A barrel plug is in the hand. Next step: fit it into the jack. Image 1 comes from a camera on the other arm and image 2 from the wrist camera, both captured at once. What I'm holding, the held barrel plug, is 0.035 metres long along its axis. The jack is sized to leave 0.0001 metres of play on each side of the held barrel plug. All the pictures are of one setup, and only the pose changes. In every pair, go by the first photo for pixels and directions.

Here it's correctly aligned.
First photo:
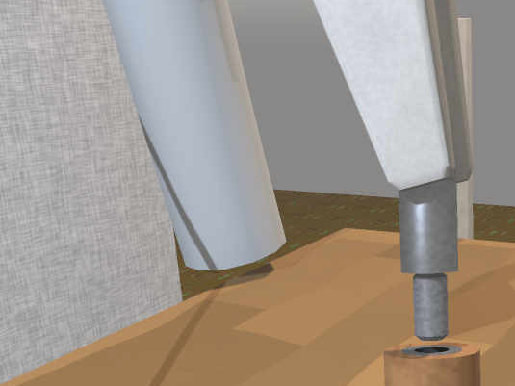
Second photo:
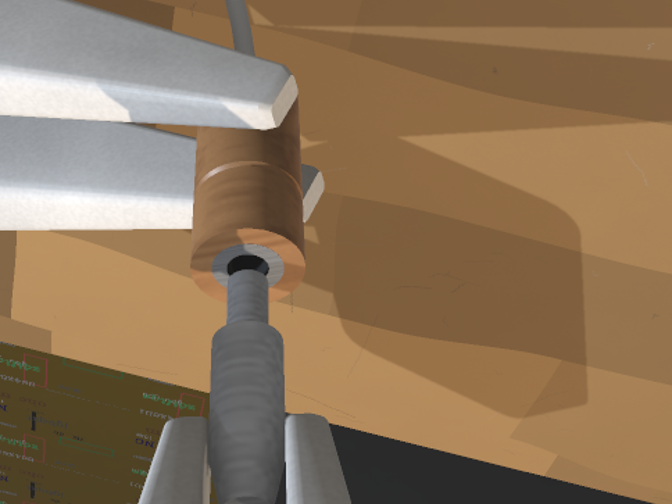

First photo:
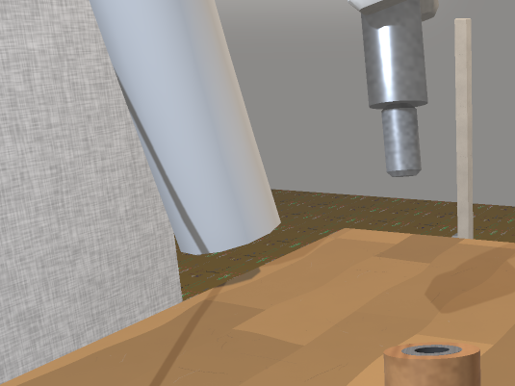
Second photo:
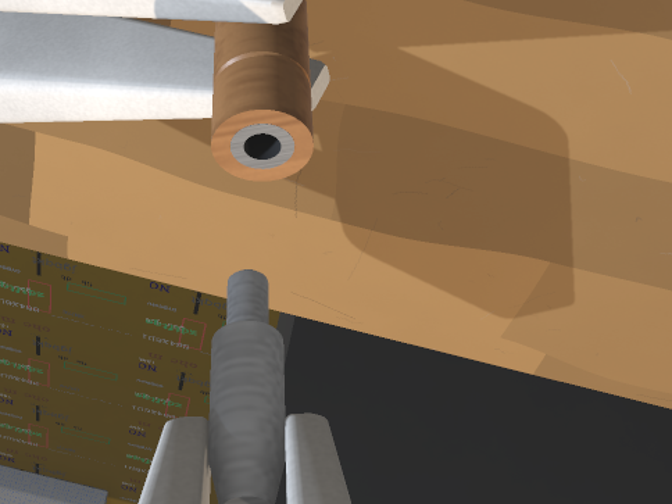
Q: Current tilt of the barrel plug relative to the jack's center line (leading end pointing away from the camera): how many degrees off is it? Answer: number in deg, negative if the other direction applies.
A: -1

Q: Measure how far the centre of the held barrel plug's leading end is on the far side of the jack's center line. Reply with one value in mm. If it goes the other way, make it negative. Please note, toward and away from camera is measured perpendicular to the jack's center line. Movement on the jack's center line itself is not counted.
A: -1.2

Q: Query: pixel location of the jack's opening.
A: (431, 350)

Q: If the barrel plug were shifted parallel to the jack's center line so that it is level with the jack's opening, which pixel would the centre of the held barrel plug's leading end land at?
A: (409, 352)

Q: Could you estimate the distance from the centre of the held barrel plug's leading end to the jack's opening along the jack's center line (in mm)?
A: 28.0 mm

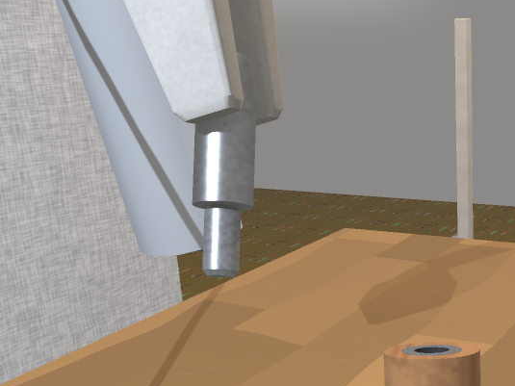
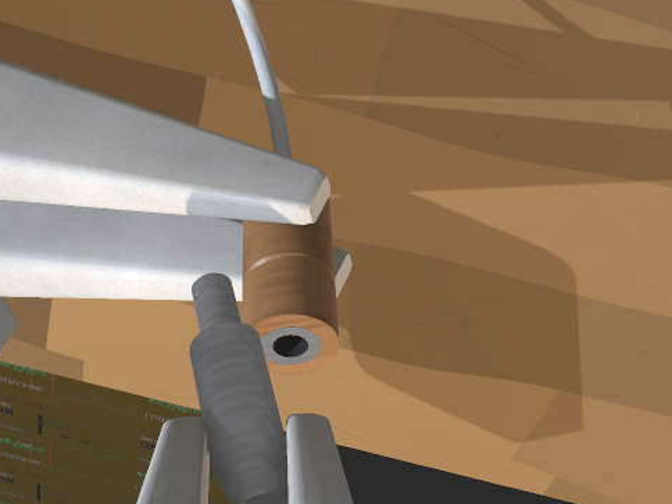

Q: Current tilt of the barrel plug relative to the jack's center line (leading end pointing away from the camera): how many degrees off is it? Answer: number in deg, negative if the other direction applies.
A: -10

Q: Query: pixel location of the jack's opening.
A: (431, 350)

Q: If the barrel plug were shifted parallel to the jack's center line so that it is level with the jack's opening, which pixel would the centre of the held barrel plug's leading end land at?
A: (225, 359)

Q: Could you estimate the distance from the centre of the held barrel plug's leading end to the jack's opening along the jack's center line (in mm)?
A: 13.2 mm

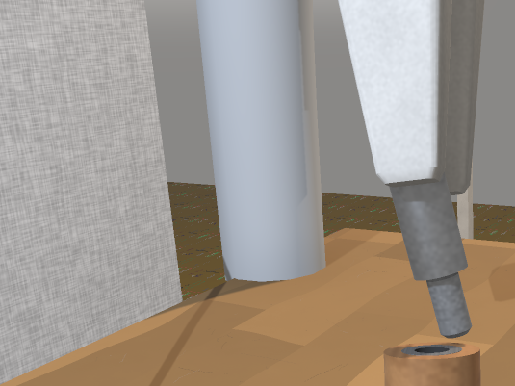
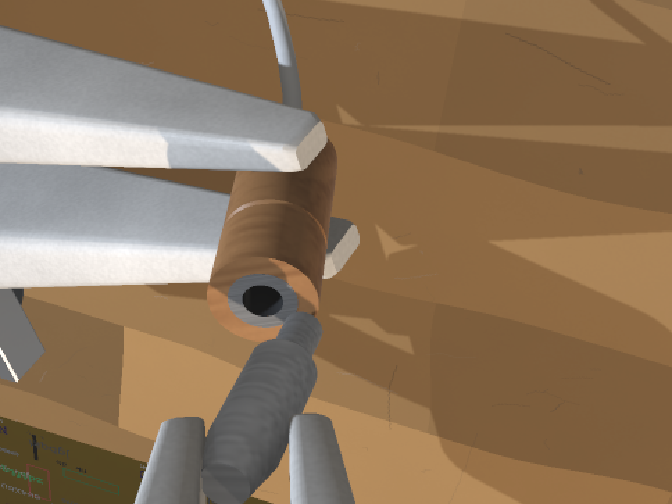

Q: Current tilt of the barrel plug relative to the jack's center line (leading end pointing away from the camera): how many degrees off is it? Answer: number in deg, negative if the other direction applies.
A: +6

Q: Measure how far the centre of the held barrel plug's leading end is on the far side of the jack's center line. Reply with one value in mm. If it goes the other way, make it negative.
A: +5.0

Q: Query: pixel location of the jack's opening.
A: (431, 350)

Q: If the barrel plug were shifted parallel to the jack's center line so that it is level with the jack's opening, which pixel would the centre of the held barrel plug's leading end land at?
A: (457, 344)

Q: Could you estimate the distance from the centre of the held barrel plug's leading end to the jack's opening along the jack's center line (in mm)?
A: 1.7 mm
